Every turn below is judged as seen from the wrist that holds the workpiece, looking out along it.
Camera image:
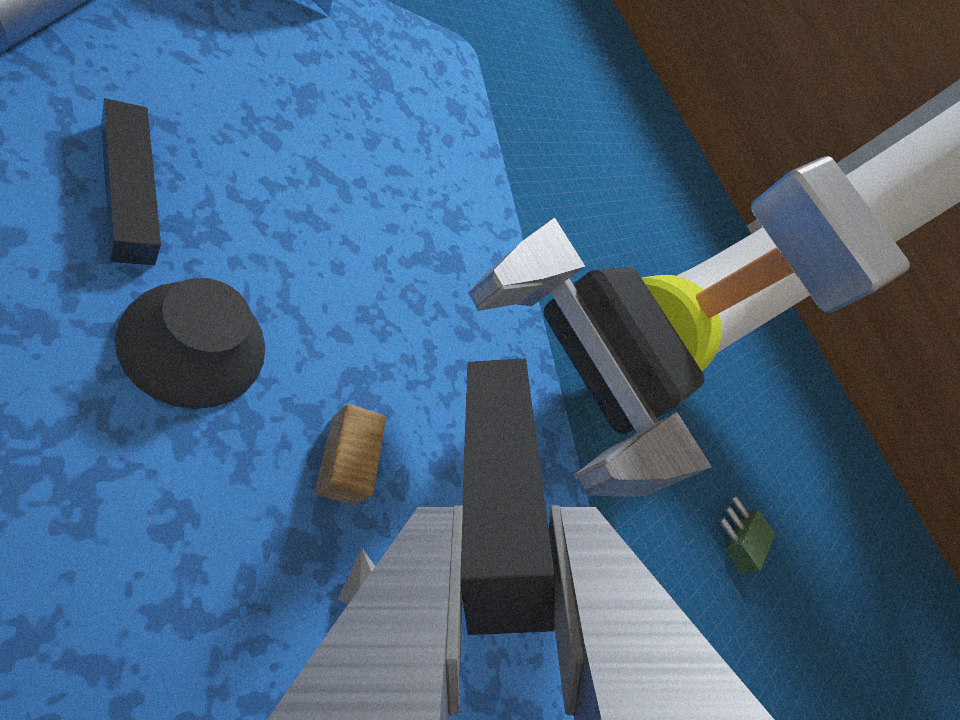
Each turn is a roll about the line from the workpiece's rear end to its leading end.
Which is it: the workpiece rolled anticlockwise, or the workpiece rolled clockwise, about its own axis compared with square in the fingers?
Anticlockwise

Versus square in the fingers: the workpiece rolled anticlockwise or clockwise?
Anticlockwise

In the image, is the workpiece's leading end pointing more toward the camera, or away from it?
Away
